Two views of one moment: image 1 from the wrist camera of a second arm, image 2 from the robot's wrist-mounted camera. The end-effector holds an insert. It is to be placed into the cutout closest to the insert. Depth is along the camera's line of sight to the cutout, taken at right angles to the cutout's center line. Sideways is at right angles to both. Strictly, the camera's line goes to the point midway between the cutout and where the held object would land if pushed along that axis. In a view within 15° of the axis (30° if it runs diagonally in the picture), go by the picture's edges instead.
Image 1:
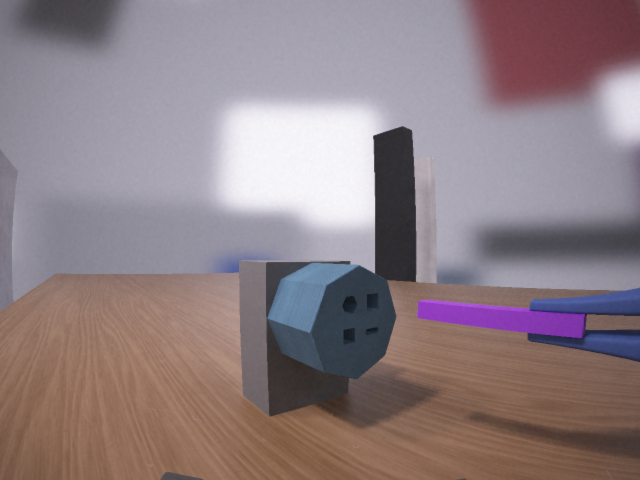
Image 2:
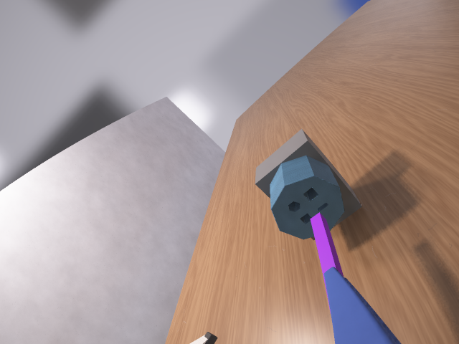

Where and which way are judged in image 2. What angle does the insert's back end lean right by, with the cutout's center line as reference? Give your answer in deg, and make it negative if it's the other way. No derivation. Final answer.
0
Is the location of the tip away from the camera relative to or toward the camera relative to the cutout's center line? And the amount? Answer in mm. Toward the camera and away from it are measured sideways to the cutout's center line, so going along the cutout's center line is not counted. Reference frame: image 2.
away, 0.1 mm
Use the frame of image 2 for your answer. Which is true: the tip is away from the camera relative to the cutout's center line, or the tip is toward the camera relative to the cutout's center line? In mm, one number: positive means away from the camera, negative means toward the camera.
0.1
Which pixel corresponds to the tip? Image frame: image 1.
(422, 308)
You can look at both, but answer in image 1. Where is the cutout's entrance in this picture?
(372, 301)
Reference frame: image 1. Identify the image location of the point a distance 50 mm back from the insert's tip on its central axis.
(522, 319)
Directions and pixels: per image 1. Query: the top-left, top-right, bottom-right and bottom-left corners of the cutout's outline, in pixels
(367, 294), (378, 293), (378, 308), (366, 310)
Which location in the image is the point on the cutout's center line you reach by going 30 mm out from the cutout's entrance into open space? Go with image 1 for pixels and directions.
(417, 308)
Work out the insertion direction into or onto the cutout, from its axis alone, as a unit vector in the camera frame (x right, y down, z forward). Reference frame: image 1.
[-0.61, 0.03, 0.79]
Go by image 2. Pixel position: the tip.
(318, 218)
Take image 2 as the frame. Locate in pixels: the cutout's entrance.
(310, 194)
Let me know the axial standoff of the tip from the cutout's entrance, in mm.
32.7 mm
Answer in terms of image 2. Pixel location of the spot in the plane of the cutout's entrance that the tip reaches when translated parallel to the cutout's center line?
(310, 194)
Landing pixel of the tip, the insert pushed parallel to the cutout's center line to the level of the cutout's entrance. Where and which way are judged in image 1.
(372, 301)
